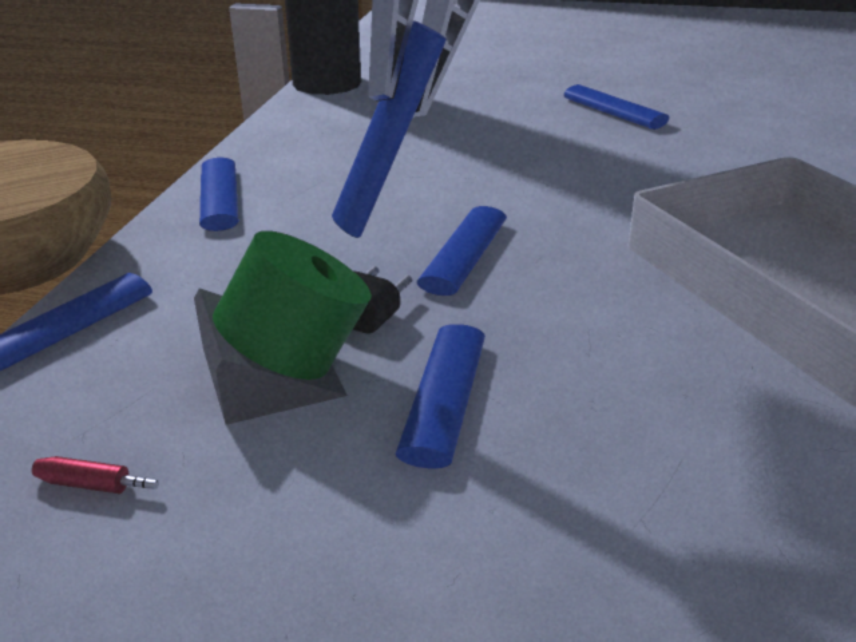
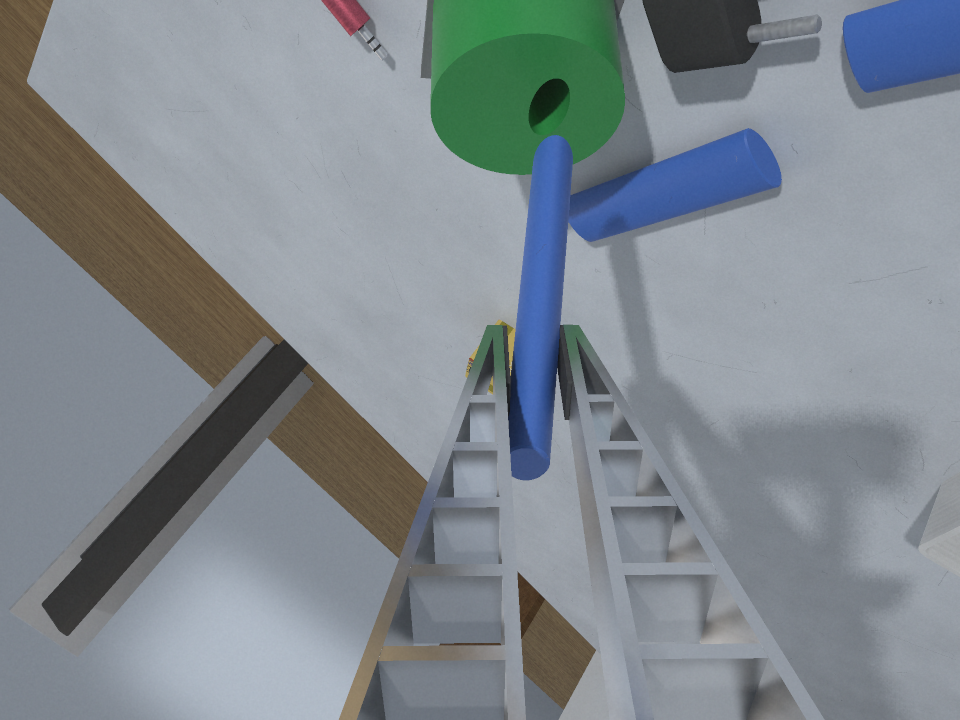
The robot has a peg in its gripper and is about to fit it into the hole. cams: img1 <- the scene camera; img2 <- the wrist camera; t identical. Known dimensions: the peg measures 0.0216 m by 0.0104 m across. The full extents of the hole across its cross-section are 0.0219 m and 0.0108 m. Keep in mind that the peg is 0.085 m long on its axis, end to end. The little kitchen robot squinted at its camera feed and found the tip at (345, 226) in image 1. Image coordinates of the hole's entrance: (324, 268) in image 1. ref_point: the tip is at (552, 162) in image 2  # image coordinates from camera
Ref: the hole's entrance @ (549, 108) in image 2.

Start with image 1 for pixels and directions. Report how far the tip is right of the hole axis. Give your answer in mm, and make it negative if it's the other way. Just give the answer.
-0.6

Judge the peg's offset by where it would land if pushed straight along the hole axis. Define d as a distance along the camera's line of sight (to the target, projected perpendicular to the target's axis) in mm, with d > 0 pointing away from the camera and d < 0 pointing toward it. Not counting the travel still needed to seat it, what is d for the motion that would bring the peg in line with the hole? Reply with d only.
-1.0

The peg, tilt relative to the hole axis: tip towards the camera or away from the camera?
Away

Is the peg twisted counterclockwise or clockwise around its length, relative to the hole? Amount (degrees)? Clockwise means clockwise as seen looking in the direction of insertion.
Counterclockwise, 8 degrees

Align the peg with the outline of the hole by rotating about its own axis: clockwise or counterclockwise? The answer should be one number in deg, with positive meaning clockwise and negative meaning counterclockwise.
8

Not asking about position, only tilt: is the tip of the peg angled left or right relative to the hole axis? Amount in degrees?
Right, 6 degrees

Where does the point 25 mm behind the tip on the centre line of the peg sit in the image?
(369, 171)

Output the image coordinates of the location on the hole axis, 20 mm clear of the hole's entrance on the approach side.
(346, 227)

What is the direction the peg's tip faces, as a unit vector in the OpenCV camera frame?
[-0.41, 0.84, 0.36]

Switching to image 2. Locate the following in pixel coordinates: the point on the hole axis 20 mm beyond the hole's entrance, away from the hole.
(552, 164)

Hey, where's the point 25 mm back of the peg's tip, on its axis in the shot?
(545, 239)

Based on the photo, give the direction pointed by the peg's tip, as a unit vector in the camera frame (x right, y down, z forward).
[0.11, -0.89, 0.45]

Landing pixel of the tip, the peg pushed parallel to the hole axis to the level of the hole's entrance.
(549, 105)

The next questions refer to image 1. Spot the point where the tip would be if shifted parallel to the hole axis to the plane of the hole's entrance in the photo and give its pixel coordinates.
(323, 266)

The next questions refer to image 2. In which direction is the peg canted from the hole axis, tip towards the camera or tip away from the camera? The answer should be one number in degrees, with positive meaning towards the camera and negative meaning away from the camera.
-2

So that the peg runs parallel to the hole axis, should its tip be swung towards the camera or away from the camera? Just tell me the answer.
Towards
